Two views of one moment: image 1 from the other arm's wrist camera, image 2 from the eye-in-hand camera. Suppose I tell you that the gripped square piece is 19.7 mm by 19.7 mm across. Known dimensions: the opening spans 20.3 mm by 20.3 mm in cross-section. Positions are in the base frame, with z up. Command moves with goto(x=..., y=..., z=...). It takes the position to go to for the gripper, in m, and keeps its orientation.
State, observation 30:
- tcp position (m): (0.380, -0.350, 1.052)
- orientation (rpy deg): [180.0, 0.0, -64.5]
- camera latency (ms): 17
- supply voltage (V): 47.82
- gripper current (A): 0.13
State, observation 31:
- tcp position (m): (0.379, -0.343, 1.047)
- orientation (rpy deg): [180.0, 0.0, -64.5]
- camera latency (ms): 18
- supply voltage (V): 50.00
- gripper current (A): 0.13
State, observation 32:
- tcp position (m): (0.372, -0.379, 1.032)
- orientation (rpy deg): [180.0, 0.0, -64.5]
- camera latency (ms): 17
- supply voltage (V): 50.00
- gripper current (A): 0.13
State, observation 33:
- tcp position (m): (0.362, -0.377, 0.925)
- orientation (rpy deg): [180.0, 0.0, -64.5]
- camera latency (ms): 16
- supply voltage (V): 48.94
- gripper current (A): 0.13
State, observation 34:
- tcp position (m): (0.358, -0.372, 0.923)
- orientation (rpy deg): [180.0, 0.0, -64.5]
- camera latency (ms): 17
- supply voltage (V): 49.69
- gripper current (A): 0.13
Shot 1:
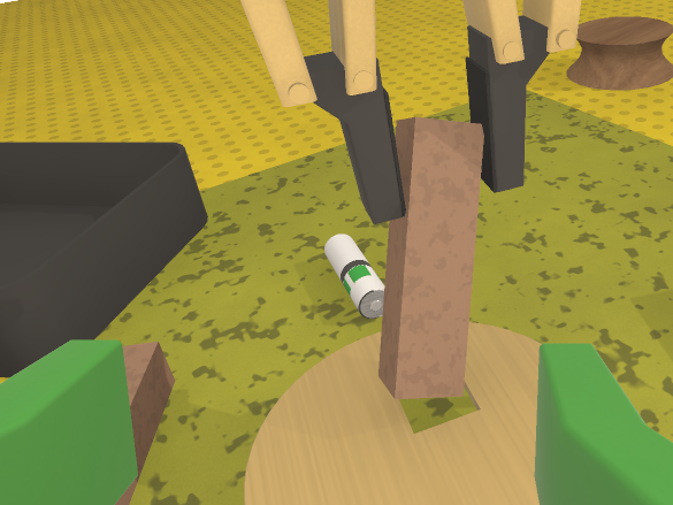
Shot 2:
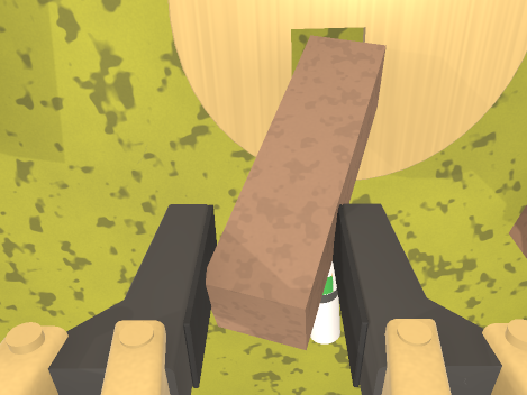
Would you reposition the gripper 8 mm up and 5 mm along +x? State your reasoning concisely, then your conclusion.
Now at (0.358, -0.372, 0.923)
Move by (0.005, 0.000, 0.008)
x: 0.358 + 0.005 = 0.363
y: -0.372 + 0.000 = -0.372
z: 0.923 + 0.008 = 0.931
Final answer: goto(x=0.363, y=-0.372, z=0.931)

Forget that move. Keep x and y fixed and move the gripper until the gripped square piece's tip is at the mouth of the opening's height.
goto(x=0.358, y=-0.372, z=0.916)
